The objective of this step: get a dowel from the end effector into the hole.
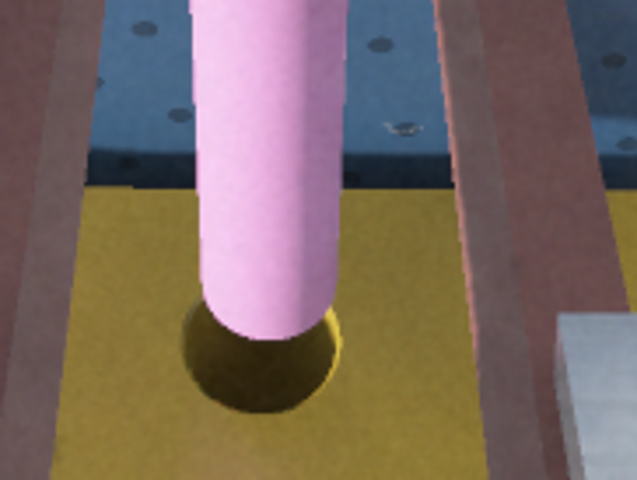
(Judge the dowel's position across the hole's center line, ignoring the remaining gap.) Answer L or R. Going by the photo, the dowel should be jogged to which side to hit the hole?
L
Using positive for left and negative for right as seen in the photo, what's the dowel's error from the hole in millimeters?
-0.8 mm
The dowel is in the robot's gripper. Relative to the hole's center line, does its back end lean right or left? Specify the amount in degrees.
0 degrees
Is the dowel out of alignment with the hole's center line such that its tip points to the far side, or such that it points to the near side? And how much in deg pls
0 degrees
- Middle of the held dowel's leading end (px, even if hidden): (269, 283)
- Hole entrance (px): (260, 340)
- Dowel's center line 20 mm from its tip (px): (269, 163)
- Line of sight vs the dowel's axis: 31 degrees
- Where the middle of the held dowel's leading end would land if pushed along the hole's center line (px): (268, 340)
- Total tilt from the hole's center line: 0 degrees
